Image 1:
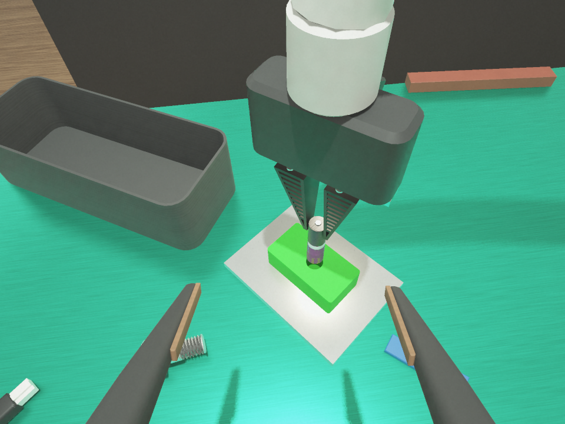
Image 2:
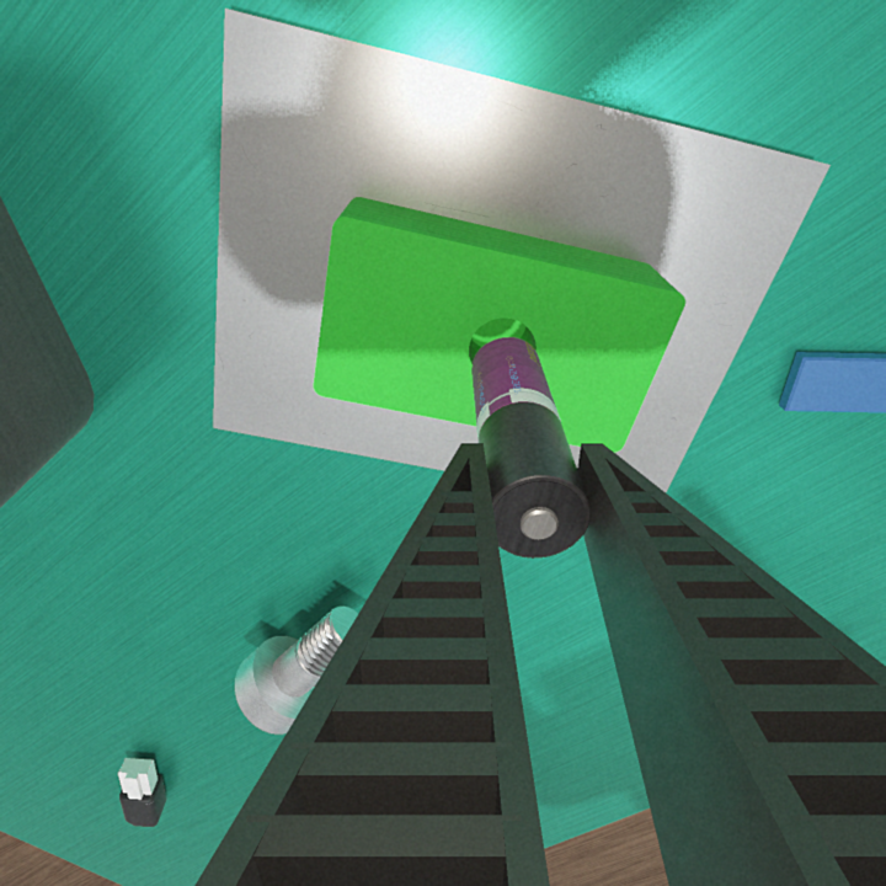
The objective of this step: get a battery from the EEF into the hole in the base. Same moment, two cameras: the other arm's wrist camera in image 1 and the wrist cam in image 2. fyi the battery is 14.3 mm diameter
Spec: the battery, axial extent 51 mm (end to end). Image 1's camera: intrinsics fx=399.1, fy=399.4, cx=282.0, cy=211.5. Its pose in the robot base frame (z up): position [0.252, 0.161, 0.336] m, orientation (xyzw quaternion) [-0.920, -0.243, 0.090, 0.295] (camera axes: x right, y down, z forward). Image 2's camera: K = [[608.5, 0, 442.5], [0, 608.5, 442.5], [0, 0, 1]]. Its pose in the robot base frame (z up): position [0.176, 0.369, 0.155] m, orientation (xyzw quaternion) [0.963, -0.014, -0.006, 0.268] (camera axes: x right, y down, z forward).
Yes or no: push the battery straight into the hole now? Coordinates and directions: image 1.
Yes. It's lined up and straight, so slide it straight in.
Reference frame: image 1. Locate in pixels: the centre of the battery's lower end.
(314, 256)
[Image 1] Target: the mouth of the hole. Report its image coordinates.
(314, 261)
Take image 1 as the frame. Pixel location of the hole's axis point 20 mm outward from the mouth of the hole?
(315, 250)
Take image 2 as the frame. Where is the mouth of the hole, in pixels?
(502, 350)
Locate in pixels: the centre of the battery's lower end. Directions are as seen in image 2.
(505, 368)
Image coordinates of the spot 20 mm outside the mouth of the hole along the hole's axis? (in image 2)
(510, 391)
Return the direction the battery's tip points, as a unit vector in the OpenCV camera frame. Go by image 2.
[0.00, -0.52, 0.86]
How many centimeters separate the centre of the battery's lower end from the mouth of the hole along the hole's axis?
0.92 cm
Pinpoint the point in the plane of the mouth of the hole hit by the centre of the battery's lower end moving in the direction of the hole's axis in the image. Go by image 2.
(502, 351)
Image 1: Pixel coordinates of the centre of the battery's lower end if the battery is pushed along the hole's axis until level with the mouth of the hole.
(314, 261)
